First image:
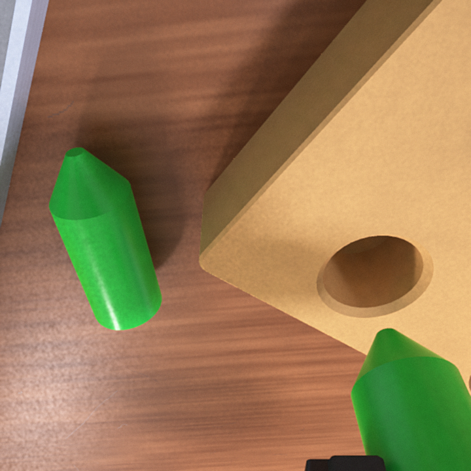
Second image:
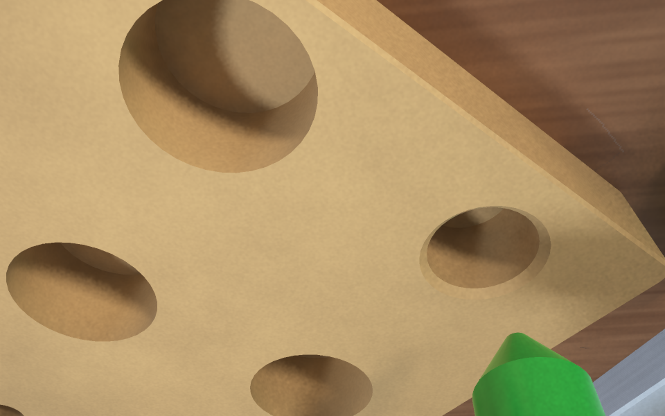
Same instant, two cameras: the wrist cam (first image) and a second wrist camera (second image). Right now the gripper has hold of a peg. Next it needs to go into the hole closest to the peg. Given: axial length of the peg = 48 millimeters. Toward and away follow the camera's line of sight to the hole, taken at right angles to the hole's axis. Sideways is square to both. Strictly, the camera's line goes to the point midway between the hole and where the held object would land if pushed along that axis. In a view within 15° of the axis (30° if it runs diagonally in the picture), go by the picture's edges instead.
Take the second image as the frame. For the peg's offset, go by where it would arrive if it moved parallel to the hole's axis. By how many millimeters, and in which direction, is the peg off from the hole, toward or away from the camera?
3.8 mm away from the camera

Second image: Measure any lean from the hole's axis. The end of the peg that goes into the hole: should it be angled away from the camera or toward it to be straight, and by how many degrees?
Toward the camera, 4°

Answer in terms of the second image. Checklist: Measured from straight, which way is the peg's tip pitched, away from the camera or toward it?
The tip is pitched 4° away from the camera.

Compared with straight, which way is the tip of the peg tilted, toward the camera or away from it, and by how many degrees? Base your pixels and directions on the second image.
Away from the camera, 4°

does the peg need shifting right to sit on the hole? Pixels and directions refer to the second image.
no
